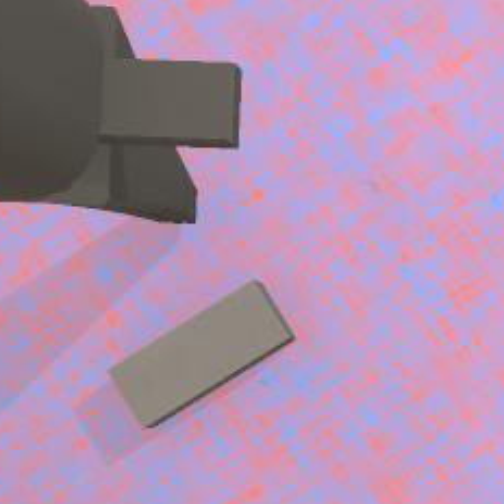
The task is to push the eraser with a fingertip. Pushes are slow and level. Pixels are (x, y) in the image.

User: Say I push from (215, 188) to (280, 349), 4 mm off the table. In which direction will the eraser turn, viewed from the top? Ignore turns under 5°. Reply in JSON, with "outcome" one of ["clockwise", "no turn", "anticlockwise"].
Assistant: {"outcome": "clockwise"}
